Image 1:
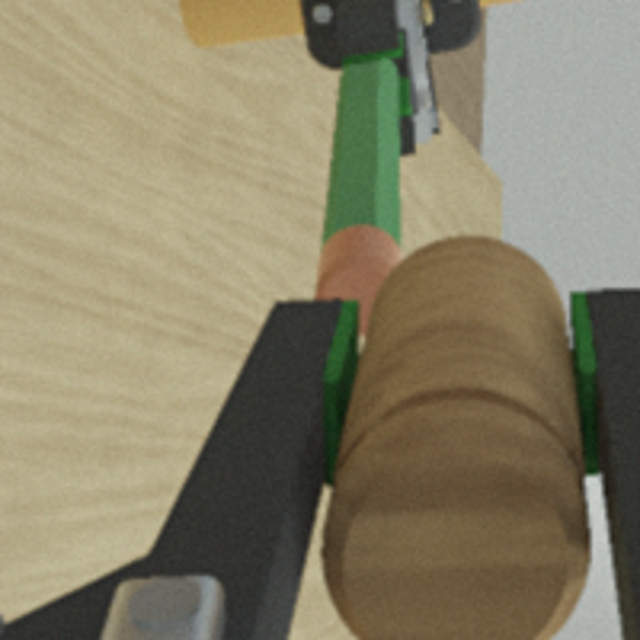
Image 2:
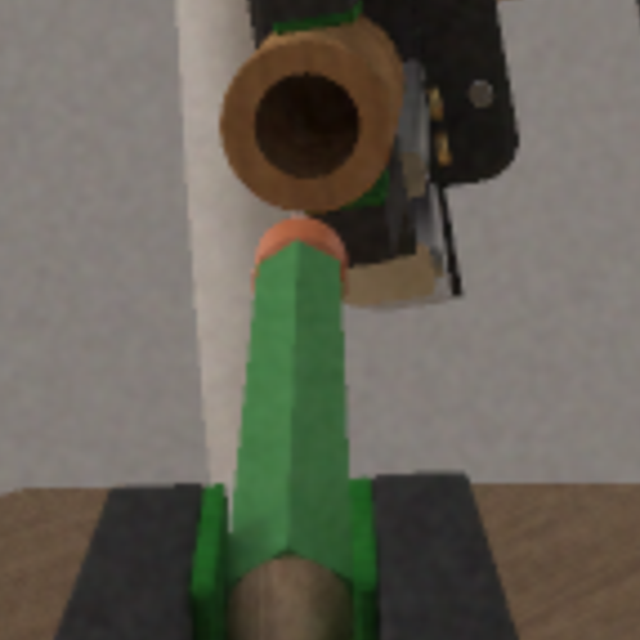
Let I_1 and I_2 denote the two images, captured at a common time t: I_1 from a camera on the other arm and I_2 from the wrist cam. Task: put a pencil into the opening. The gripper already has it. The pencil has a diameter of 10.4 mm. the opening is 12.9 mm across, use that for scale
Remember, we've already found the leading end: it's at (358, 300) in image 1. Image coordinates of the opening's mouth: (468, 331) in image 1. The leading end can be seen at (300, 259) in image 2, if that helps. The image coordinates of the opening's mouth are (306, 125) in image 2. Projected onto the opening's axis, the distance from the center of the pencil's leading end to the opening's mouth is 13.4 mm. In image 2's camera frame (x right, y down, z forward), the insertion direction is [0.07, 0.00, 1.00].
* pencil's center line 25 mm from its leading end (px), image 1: (362, 212)
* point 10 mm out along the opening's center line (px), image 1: (470, 293)
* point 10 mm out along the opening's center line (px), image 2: (299, 139)
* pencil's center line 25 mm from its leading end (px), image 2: (298, 331)
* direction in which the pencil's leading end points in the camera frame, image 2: [-0.01, -0.07, 1.00]
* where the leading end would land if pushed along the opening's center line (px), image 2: (310, 234)
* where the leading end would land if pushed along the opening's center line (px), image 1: (346, 352)
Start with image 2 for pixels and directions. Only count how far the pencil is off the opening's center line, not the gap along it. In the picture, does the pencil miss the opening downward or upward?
It misses downward in the picture.
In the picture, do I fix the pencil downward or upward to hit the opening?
Fix it upward in the picture.
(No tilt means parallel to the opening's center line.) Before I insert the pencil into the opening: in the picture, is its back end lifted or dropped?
Dropped
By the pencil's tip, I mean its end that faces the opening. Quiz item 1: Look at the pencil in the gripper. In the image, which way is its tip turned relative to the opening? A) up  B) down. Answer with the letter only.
A
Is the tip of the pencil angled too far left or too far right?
Too far left
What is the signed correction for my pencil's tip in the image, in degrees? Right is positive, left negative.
4°
